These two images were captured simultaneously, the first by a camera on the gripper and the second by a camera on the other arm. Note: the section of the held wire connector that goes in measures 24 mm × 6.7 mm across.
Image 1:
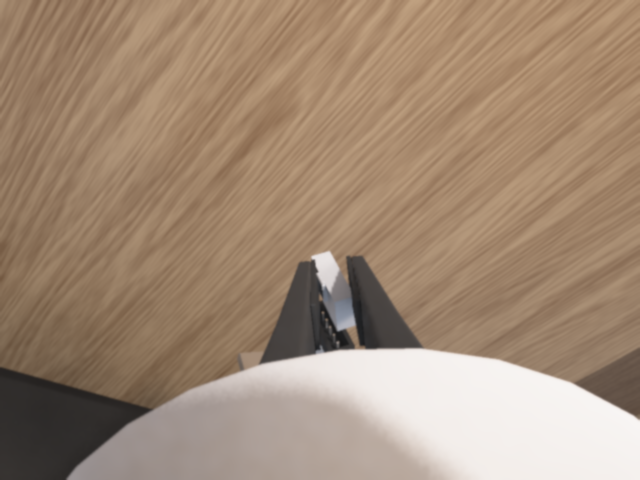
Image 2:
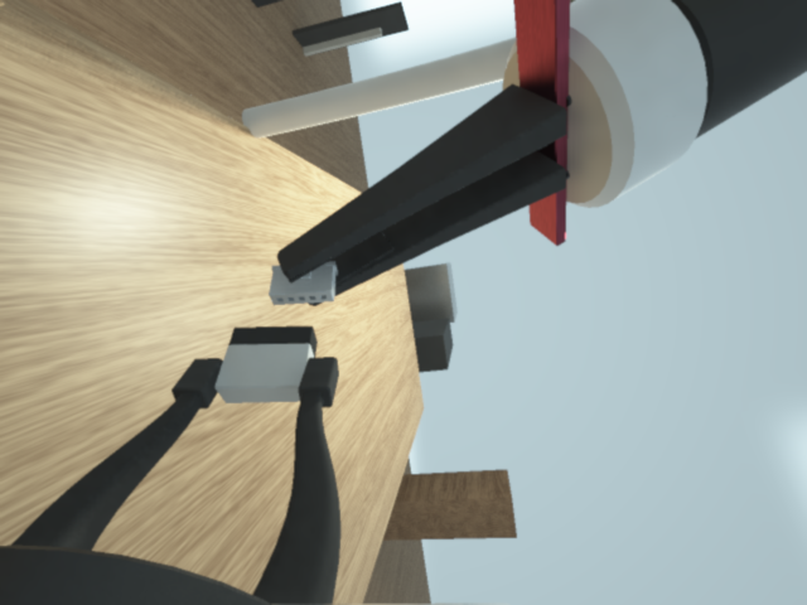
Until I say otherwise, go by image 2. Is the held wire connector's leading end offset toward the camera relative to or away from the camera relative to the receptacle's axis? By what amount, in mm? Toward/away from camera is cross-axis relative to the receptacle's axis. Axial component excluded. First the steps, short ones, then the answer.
Image 2: leading end at (301, 298), receptacle at (276, 335)
Image 1: leading end at (335, 305), receptacle at (330, 324)
Let g be the gap along the axis, d the offset away from image 2's camera, and s the offset to the right in image 2
s ≈ 6.0 mm
In image 2 it looks 15.7 mm out along the axis: 0.82 g - 0.58 d + 0.01 s = 15.7
In image 1 it looks 6.8 mm out along the axis: 0.65 g + 0.48 d - 0.58 s = 6.8
Solving: g = 17.5 mm, d = -2.3 mm
Answer: toward, 2.3 mm
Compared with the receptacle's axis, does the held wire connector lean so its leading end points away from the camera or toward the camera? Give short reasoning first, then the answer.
Leading end at (301, 298)
10 mm back along its center line: (304, 279)
If it were straight, that would be at (305, 280)
The difference has a component of 0.7 px toward the camera
At about 1.7 px/mm, that's 0.7 / 1.7 = 0.4 mm
Its rear end leans asin(0.4 / 10) = 2° that way, so its leading end points away from the camera
Answer: away
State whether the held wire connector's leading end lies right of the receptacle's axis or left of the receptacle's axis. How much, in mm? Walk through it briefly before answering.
Leading end at (301, 298), receptacle at (276, 335)
Gap along the axis ≈ 17.5 mm
Pushed straight in, it lands at (294, 334)
Its miss has a component of 17.3 px right
Scale that way ≈ 2.88 px/mm
Offset = 17.3 / 2.88 = 6.0 mm
Answer: right, 6.0 mm
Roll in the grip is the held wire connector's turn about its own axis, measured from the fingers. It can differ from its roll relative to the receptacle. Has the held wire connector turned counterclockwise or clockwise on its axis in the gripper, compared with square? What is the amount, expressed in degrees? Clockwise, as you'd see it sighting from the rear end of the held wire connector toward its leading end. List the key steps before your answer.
Across its leading end, its midline runs from (270, 300) to (332, 296)
Square in the fingers, that would run from (274, 305) to (330, 291)
So it's rolled about 15° counterclockwise
Answer: counterclockwise, 15 degrees
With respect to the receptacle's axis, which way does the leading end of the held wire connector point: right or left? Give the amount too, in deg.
right, 3 degrees
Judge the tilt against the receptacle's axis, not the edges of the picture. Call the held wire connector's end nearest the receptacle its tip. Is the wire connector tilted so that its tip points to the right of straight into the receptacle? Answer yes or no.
yes
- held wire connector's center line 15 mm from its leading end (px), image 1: (331, 276)
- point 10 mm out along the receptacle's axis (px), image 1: (329, 307)
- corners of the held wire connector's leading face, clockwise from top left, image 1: (316, 287), (332, 282), (355, 325), (337, 331)
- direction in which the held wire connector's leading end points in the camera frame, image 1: [0.10, 0.78, 0.62]
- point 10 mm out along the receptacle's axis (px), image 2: (281, 314)
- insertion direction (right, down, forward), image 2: [0.02, 0.75, -0.66]
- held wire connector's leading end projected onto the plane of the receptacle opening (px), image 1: (335, 336)
